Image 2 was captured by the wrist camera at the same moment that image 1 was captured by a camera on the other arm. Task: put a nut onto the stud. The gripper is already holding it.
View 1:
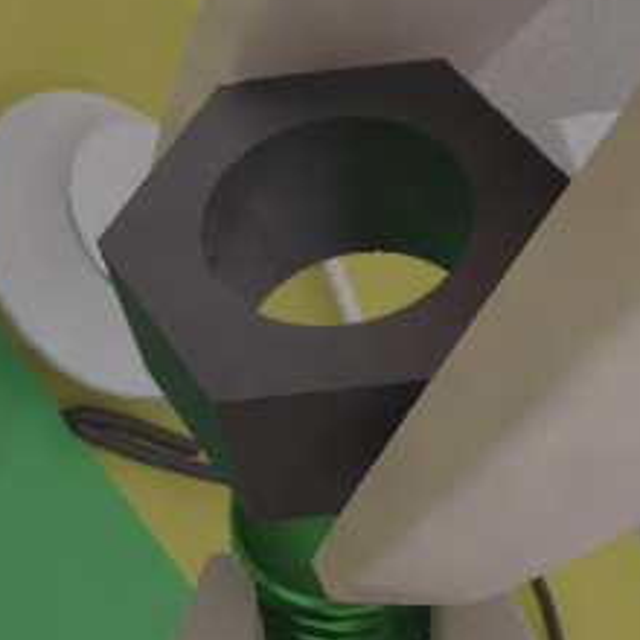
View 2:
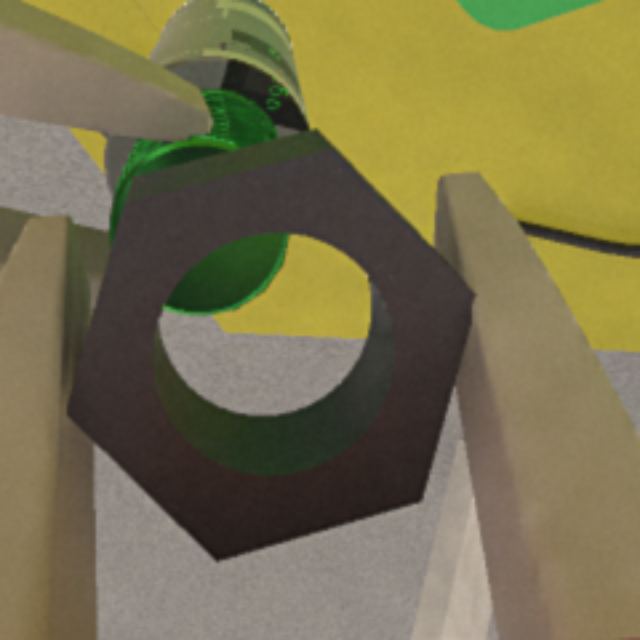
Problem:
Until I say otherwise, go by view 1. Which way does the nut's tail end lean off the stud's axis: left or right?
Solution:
Left
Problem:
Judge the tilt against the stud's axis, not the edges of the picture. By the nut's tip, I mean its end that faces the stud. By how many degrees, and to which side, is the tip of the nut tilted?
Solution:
5° to the right
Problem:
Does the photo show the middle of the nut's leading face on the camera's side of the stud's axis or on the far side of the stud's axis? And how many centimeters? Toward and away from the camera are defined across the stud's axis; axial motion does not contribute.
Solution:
Far side, 0.80 cm
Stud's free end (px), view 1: (338, 504)
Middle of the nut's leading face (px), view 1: (364, 348)
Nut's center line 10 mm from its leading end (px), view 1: (349, 273)
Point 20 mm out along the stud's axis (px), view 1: (325, 372)
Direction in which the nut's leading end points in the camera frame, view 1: [0.08, 0.63, 0.77]
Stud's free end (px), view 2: (199, 229)
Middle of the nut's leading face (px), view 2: (265, 308)
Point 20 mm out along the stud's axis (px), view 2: (191, 283)
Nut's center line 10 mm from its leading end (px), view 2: (270, 334)
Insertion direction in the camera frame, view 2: [-0.06, -0.07, 1.00]
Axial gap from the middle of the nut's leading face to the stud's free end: 1.18 cm
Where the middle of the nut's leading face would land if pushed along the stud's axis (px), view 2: (264, 275)
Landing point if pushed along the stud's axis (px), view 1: (368, 424)
